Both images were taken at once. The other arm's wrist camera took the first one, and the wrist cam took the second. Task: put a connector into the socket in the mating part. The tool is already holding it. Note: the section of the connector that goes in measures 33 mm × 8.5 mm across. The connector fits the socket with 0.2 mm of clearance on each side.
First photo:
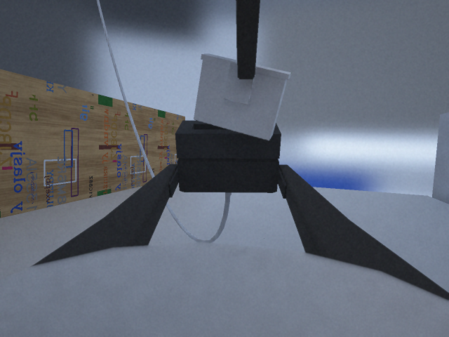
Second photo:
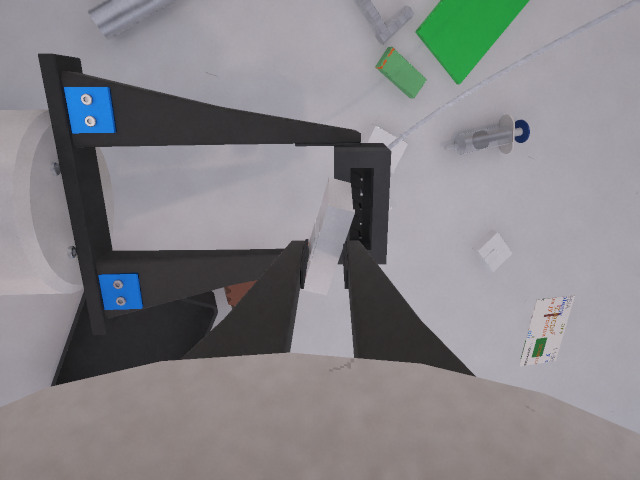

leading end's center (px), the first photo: (233,127)
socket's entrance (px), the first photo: (228,126)
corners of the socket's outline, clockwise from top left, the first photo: (193,123), (263,124), (265,129), (191,129)
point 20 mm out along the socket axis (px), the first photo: (228,82)
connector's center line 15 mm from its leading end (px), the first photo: (240,92)
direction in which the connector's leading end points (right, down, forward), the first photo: [-0.19, 0.89, 0.41]
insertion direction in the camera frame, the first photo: [0.01, 0.91, 0.41]
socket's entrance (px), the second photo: (361,210)
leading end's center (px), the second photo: (328,217)
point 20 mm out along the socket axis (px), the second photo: (364,224)
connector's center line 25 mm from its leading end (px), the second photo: (327,251)
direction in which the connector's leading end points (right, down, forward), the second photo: [0.03, -0.50, 0.87]
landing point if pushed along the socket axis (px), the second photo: (328,215)
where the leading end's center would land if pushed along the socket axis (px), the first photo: (233,135)

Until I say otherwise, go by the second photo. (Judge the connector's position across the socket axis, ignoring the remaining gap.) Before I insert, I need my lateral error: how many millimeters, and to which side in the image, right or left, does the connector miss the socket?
13.3 mm, left

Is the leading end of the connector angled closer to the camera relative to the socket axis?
yes

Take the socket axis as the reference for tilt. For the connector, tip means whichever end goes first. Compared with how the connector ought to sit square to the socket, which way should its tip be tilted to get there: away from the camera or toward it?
Away from the camera

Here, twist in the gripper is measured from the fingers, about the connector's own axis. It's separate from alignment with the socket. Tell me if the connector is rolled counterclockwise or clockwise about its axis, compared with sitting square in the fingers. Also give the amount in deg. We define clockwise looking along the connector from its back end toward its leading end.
clockwise, 15.6°

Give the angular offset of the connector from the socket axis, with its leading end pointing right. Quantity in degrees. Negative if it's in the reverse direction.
1.4

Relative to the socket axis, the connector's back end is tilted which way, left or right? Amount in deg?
left, 1.4°

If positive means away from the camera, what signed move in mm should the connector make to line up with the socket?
-0.7 mm

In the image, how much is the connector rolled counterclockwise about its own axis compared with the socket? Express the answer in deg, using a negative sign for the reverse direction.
-15.6

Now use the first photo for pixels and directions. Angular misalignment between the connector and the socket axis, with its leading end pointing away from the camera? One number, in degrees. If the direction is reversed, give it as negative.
0.2

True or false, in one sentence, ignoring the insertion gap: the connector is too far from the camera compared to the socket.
False, it is not too far from the camera.

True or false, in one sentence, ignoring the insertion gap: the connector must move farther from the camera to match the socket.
True, it must move farther from the camera.
